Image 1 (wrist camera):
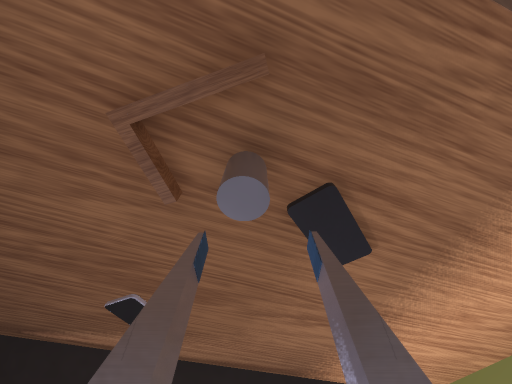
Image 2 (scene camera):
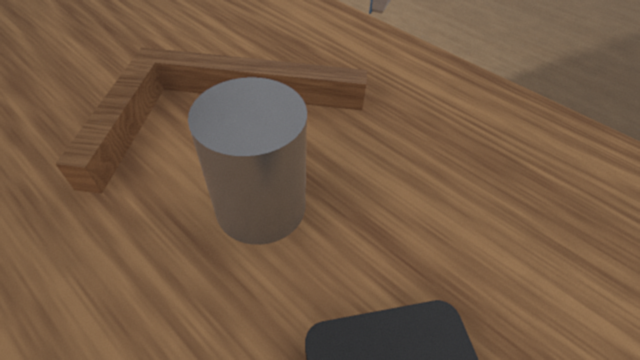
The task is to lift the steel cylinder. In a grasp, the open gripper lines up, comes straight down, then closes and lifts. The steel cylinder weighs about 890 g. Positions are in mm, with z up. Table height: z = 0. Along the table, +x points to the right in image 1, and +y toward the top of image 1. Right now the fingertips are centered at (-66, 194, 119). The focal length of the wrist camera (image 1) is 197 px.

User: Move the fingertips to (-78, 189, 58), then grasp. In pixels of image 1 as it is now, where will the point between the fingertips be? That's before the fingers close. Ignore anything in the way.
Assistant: (243, 196)

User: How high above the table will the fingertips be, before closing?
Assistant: 58 mm

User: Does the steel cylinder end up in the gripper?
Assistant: Yes

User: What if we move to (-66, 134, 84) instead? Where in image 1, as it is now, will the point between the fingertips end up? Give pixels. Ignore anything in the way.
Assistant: (256, 260)

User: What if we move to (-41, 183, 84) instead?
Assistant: (286, 219)
